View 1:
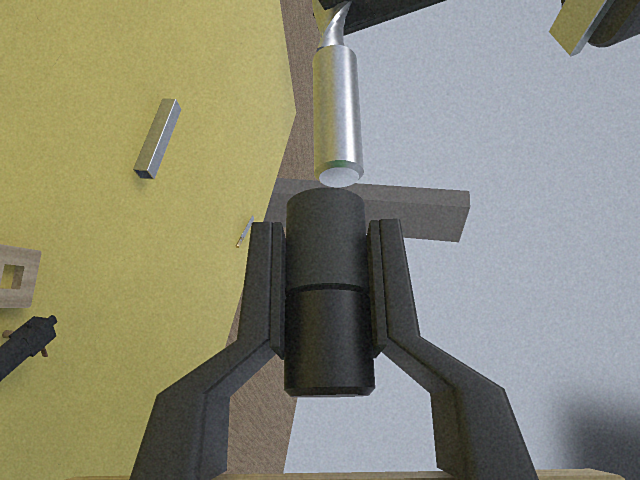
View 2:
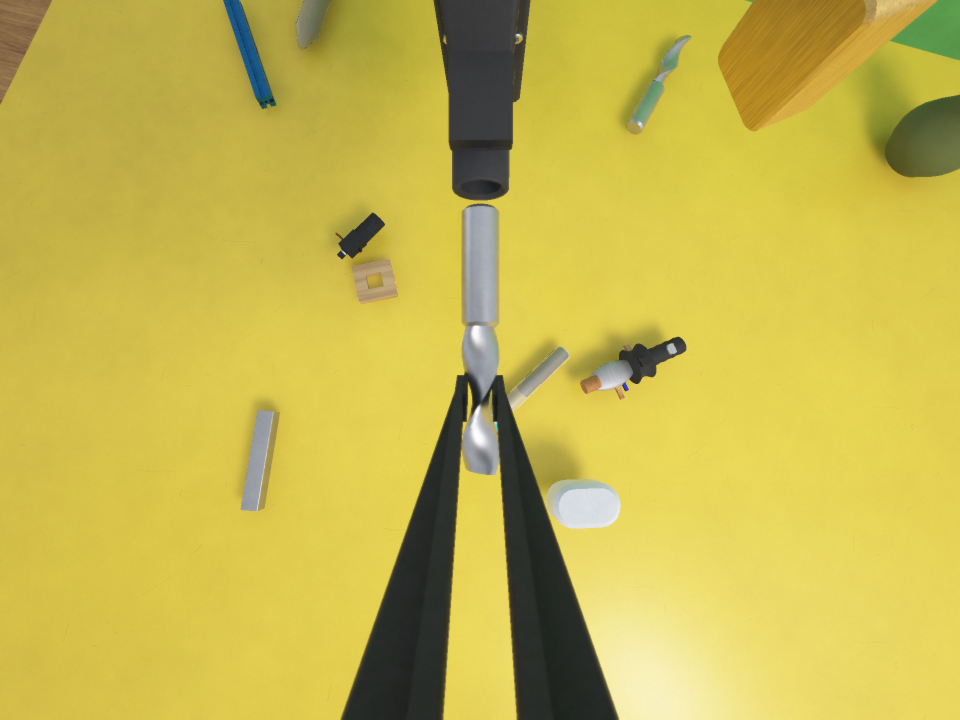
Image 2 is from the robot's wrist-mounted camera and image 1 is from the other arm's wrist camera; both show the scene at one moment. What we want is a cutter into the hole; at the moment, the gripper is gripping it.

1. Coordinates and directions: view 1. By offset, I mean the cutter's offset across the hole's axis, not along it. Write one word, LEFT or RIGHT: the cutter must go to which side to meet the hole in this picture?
LEFT

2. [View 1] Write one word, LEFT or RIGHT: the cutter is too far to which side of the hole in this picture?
RIGHT

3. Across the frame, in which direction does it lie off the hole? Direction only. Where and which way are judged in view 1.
right
